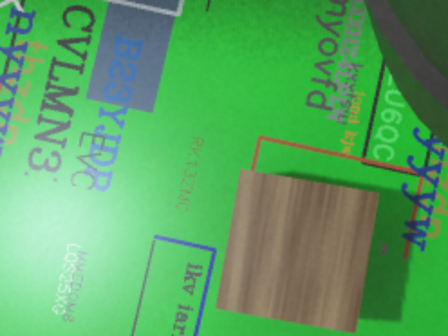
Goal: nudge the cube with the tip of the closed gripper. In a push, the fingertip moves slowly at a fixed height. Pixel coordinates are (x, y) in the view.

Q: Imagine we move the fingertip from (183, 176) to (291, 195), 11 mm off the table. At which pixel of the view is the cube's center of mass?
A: (297, 248)

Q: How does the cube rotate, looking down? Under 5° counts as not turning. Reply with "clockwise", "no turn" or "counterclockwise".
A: clockwise
